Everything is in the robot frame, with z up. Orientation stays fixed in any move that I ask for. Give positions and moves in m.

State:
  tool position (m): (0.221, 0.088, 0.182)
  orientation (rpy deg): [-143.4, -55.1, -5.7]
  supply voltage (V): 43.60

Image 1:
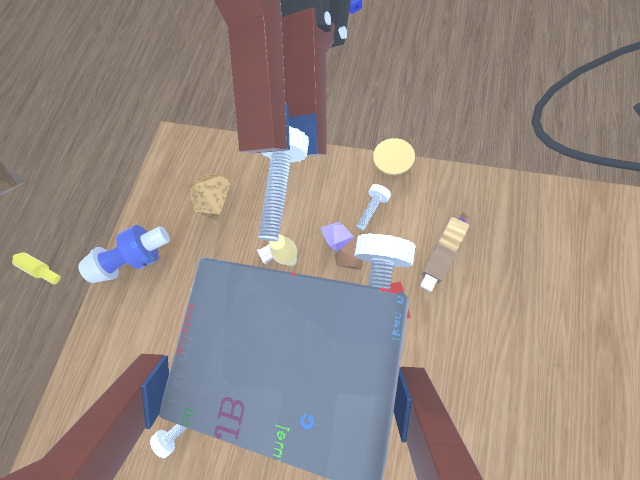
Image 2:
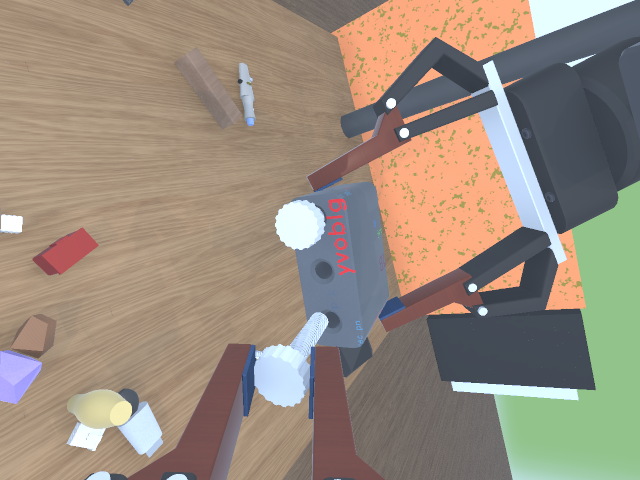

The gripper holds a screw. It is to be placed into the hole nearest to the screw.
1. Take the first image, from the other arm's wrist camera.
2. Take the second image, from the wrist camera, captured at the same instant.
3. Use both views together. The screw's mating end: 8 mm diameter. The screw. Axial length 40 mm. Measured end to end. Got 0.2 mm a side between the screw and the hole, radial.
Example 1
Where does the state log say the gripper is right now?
(0.221, 0.088, 0.182)
